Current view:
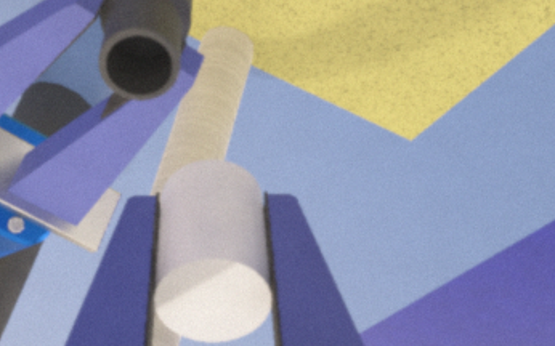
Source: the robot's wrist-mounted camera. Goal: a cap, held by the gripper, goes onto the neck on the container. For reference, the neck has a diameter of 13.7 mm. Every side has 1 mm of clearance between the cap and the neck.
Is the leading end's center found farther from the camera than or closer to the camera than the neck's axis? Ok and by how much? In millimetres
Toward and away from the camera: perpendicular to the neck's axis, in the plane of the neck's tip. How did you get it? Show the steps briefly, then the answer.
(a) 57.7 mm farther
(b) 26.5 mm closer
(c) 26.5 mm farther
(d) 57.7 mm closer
Leading end at (211, 199), neck at (139, 66)
Gap along the axis ≈ 1.2 mm
Pushed straight on, it lands at (211, 195)
Its miss has a component of 125.0 px farther from the camera
Scale that way ≈ 4.71 px/mm
Offset = 125.0 / 4.71 = 26.5 mm
=> c
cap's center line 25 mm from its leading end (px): (212, 295)
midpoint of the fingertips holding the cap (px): (211, 205)
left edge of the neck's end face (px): (98, 63)
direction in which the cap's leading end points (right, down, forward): [0.02, -0.60, 0.80]
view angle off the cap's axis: 38°
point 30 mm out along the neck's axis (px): (124, 171)
